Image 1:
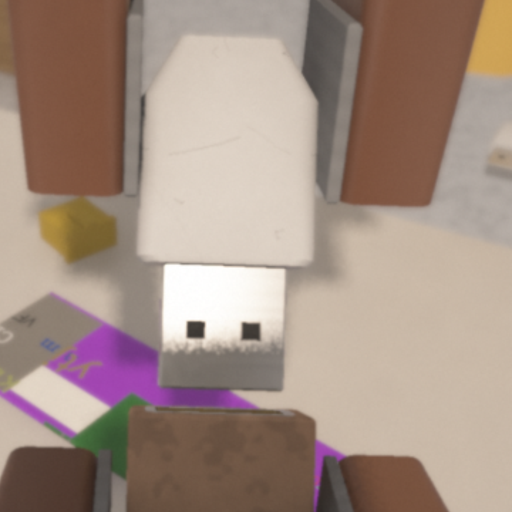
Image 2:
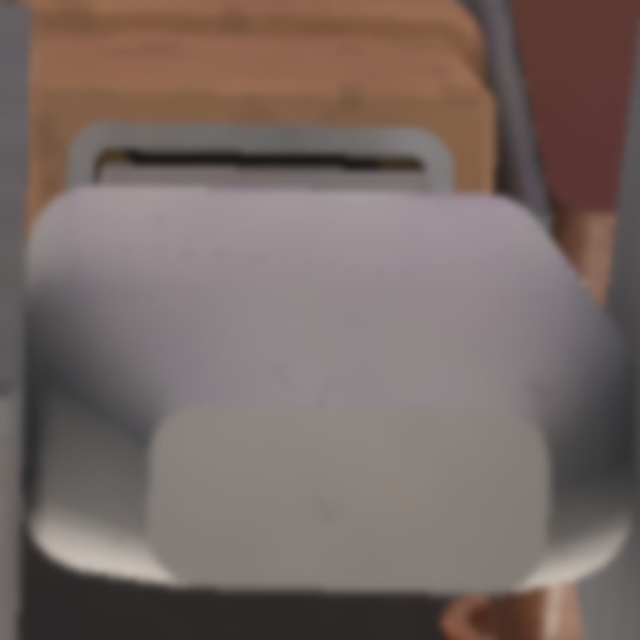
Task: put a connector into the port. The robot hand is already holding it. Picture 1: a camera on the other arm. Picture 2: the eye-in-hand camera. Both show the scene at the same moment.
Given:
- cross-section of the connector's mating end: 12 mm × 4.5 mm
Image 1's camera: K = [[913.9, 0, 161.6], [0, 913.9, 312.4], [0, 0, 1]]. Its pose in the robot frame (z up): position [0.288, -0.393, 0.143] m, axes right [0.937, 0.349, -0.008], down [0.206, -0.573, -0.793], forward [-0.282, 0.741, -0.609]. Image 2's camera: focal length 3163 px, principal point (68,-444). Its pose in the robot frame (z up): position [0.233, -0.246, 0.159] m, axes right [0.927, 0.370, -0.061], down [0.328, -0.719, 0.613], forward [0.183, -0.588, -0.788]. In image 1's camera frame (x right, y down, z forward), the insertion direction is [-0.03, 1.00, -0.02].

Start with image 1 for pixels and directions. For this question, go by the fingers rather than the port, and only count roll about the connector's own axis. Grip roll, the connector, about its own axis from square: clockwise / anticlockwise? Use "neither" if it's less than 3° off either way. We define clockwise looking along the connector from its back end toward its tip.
neither

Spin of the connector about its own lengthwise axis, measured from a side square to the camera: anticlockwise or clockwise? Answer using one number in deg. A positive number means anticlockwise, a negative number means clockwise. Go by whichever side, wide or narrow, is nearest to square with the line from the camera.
5

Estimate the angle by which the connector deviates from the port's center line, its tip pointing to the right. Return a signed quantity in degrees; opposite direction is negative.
0

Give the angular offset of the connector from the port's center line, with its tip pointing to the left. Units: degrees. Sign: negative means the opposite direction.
0
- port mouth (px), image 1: (218,410)
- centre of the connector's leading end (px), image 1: (219,388)
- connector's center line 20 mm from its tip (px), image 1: (225,184)
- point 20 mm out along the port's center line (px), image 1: (224,206)
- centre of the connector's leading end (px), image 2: (262,229)
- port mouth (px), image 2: (259,217)
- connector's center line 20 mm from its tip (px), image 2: (306,366)
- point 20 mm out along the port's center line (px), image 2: (299,342)
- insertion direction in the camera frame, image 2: [0.00, 0.01, 1.00]
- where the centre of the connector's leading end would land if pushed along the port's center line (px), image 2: (259,217)
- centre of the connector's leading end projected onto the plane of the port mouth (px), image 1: (218,411)
